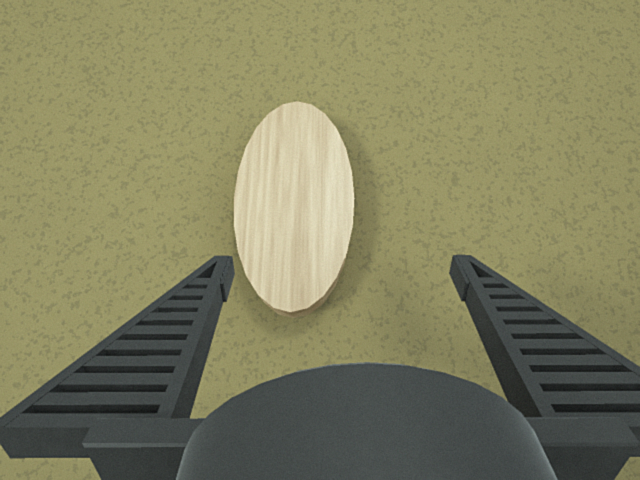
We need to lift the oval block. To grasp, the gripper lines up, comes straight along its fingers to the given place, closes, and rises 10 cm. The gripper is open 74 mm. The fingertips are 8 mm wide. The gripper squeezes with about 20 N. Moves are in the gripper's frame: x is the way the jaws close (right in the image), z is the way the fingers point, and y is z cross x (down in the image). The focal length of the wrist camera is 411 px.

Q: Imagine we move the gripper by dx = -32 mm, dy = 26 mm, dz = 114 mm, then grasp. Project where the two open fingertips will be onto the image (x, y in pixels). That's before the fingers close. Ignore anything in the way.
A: (220, 190) and (341, 190)

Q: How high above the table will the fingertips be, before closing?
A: 3 mm

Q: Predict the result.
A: A finger hits the oval block on the way in.

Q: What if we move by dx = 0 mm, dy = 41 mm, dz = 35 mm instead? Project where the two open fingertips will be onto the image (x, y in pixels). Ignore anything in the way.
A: (257, 293) and (415, 292)

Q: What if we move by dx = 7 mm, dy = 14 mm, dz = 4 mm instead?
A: (257, 290) and (459, 289)

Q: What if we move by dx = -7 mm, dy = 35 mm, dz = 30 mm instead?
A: (239, 290) and (404, 289)

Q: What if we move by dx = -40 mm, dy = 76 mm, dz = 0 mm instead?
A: (162, 406) and (330, 405)

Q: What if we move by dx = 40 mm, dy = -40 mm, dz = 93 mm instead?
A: (341, 84) and (495, 84)

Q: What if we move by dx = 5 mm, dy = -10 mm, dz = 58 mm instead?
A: (266, 171) and (431, 171)

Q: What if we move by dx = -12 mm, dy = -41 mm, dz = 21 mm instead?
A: (193, 126) and (416, 125)

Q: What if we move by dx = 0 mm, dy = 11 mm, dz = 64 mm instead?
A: (259, 207) and (411, 206)
